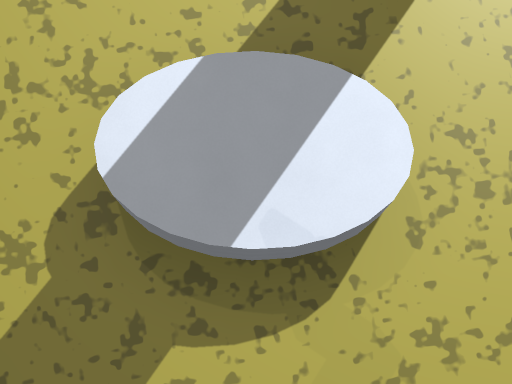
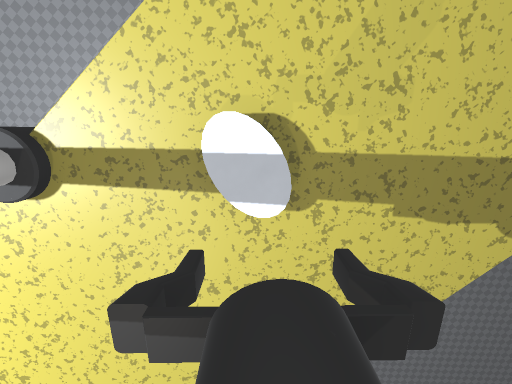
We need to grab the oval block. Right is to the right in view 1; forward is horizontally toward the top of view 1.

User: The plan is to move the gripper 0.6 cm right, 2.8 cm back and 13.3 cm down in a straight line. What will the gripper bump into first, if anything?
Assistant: The oval block
